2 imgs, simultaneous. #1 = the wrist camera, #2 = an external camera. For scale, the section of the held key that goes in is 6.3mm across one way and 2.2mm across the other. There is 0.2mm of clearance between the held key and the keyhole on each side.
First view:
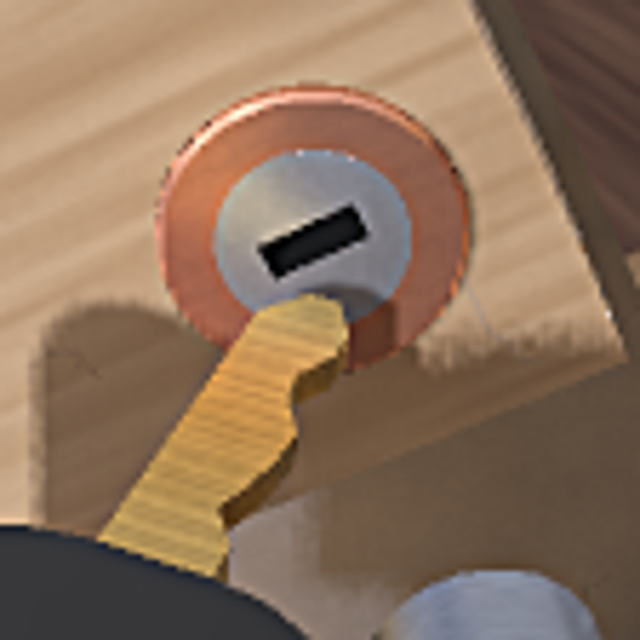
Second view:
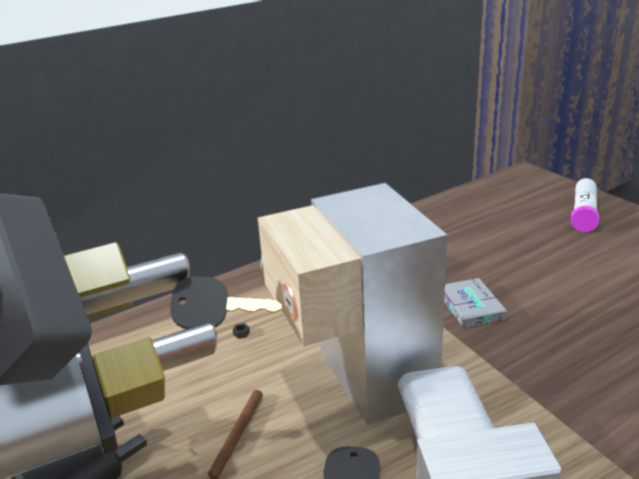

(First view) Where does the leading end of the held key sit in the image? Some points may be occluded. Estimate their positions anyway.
[323, 313]
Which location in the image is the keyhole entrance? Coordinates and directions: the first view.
[313, 241]
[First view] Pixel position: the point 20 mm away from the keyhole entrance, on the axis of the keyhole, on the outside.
[334, 415]
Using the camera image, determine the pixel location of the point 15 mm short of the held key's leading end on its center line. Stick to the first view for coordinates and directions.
[233, 453]
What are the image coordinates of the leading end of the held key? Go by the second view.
[281, 307]
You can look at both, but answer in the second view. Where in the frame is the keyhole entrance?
[288, 301]
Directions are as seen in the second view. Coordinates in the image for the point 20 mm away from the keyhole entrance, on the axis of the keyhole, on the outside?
[249, 312]
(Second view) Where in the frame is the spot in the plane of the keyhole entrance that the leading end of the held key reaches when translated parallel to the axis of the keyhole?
[288, 305]
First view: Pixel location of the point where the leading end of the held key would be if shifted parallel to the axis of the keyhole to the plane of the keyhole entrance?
[319, 285]
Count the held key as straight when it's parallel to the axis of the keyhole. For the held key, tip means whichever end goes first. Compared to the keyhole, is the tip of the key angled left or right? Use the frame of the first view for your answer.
Right.
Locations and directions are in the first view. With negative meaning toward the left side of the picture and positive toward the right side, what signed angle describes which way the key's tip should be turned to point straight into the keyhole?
-23°
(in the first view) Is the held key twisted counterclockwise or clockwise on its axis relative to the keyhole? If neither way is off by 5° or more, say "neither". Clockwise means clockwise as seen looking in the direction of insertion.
Clockwise
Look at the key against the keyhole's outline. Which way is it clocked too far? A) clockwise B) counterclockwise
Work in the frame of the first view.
A
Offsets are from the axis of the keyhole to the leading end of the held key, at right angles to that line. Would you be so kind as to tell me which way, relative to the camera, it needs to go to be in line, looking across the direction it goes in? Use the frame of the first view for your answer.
Toward the camera
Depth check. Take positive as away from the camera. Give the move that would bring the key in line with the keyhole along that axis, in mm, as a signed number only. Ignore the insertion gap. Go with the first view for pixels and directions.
-3.1
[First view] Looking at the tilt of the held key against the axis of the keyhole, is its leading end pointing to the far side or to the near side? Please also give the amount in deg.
Near side, 1°
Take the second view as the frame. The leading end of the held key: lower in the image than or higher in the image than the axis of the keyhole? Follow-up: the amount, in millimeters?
Lower, 1.8 mm
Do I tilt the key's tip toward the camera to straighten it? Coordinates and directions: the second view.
No.
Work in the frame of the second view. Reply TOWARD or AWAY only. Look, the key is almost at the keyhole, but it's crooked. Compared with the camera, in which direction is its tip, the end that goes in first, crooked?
TOWARD
